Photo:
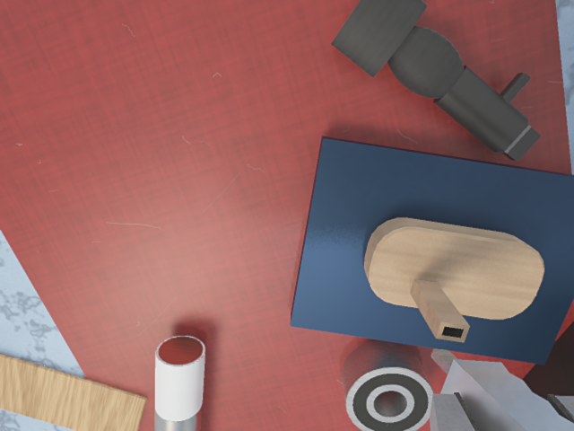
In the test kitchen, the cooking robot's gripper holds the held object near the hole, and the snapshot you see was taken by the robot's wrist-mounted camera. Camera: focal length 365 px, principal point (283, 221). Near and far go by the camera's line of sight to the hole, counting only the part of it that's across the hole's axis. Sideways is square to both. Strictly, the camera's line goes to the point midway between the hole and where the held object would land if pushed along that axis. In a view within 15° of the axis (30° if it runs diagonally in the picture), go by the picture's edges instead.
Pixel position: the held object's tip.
(438, 352)

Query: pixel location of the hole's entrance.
(452, 332)

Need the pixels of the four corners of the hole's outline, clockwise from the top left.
(444, 326), (463, 329), (460, 338), (441, 335)

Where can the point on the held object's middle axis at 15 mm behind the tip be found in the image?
(474, 388)

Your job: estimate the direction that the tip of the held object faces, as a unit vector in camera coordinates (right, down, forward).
[-0.22, -0.28, 0.93]

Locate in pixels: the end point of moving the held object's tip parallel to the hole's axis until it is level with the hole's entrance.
(436, 348)

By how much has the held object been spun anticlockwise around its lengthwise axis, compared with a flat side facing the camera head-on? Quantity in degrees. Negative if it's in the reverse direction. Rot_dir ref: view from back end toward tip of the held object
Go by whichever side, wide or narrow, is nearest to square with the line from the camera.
33

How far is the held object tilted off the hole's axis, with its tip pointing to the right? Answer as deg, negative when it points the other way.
-13

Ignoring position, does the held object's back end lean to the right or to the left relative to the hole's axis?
right

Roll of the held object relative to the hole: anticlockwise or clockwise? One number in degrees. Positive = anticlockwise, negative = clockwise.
-5

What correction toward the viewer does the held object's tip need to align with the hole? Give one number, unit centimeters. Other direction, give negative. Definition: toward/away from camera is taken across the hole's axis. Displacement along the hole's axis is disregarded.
0.28
